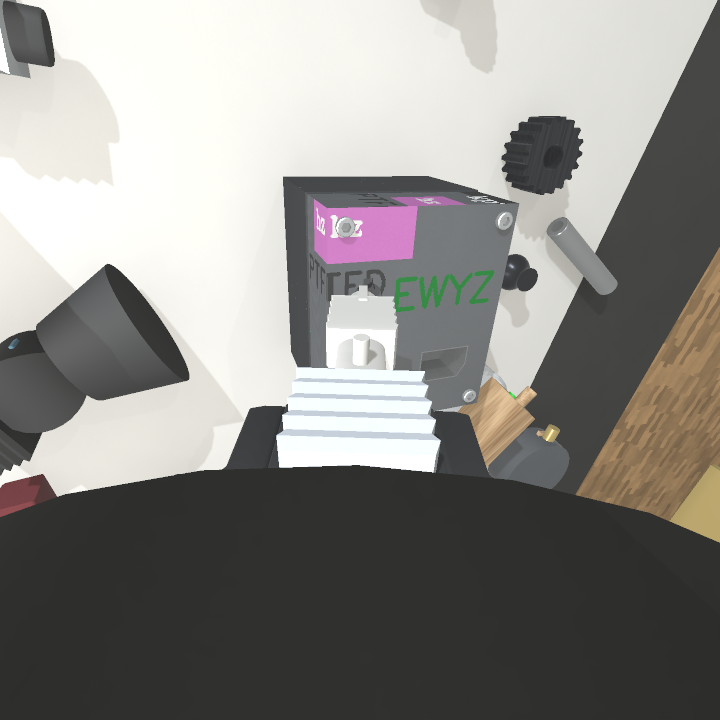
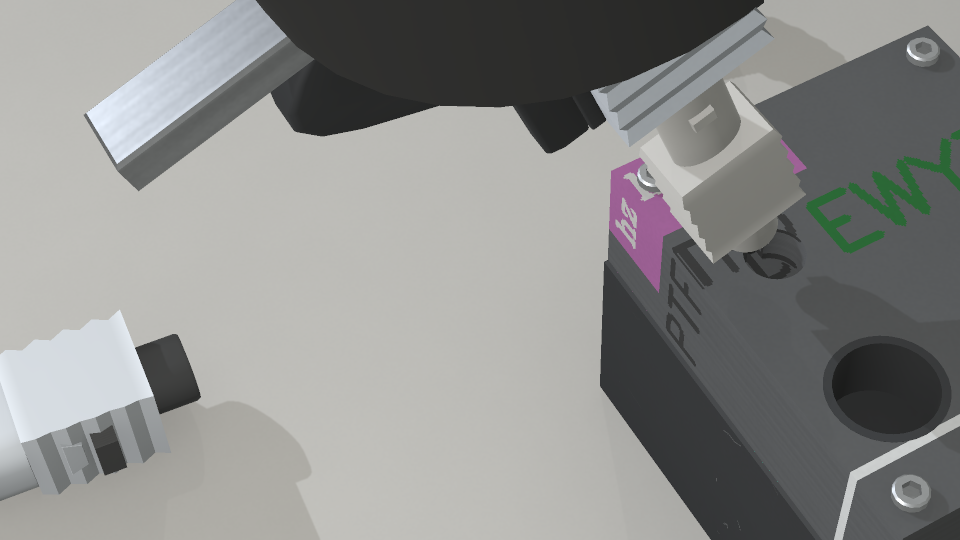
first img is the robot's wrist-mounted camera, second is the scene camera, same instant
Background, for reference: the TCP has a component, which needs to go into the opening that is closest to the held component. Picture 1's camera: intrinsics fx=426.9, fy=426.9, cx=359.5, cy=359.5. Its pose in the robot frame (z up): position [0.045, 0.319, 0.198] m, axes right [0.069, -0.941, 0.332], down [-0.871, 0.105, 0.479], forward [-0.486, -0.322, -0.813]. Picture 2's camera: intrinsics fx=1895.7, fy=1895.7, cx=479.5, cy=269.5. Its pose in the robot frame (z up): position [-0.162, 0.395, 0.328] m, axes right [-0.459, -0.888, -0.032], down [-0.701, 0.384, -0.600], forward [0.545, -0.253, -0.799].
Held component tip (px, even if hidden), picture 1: (362, 304)
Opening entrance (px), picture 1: (367, 298)
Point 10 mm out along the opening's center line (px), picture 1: (378, 309)
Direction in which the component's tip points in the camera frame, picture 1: [0.02, -0.50, 0.87]
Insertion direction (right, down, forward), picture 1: [-0.33, -0.48, 0.81]
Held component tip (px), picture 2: (748, 226)
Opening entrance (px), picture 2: (774, 253)
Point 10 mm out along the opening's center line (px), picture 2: (780, 217)
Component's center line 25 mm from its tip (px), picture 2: (714, 155)
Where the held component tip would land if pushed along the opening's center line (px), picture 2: (744, 258)
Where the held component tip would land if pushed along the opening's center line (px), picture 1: (353, 294)

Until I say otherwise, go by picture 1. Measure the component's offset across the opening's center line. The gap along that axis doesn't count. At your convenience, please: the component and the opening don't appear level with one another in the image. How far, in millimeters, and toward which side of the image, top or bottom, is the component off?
Toward the top, 2 mm

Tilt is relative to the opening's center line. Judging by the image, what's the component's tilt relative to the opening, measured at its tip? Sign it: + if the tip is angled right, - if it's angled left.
20°

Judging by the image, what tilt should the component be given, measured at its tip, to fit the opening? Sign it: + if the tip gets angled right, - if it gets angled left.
-20°

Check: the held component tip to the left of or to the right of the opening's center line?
Left

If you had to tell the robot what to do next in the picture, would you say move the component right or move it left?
I'd say move it right.

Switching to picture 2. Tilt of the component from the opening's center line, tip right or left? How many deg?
15 deg right
